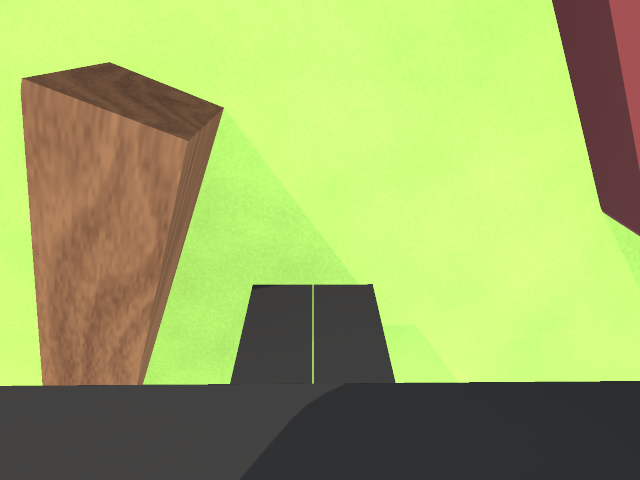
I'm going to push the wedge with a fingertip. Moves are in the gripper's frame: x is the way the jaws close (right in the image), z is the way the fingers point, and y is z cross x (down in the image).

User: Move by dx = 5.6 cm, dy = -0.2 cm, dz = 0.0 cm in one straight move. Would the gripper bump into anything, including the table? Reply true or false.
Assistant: false
